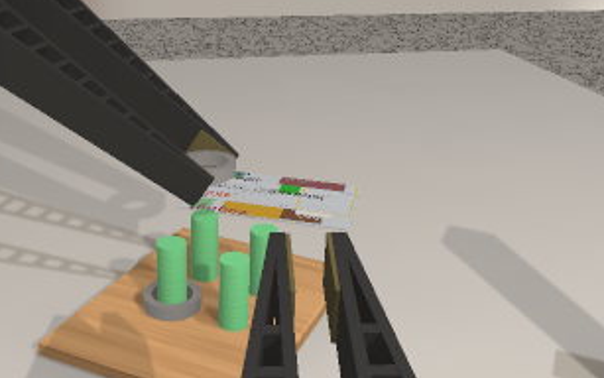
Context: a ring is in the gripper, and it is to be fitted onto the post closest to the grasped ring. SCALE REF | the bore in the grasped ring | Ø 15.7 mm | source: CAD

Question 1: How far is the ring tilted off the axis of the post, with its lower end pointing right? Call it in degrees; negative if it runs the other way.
0

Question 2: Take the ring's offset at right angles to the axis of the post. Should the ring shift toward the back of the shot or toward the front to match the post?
Toward the front

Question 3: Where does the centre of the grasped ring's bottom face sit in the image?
(207, 173)

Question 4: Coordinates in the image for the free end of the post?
(204, 215)

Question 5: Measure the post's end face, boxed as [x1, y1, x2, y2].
[191, 209, 218, 221]

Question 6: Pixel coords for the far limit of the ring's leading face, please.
(207, 163)

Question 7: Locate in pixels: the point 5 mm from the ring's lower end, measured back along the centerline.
(207, 161)

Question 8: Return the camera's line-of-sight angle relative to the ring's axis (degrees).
67

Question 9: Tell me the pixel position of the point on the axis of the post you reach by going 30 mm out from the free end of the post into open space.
(205, 144)

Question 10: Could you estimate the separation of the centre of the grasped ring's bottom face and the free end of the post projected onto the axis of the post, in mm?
14.9

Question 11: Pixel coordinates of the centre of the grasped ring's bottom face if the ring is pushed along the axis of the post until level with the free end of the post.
(207, 207)

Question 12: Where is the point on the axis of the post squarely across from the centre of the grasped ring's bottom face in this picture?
(205, 181)

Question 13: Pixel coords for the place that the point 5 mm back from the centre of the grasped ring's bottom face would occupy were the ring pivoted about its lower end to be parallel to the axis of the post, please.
(207, 161)
